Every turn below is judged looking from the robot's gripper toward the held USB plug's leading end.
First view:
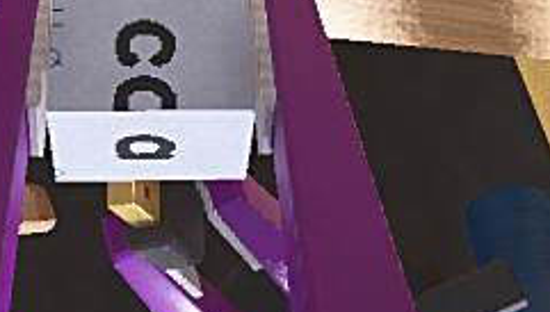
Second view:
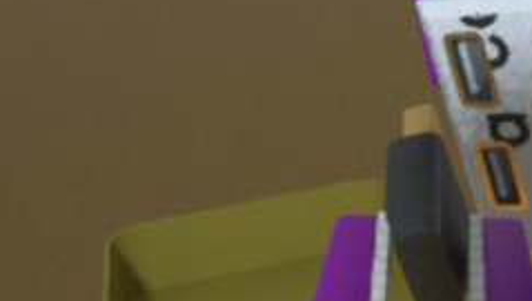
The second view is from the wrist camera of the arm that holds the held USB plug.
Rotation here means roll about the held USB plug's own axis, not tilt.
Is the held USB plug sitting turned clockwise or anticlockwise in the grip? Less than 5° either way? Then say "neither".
Anticlockwise
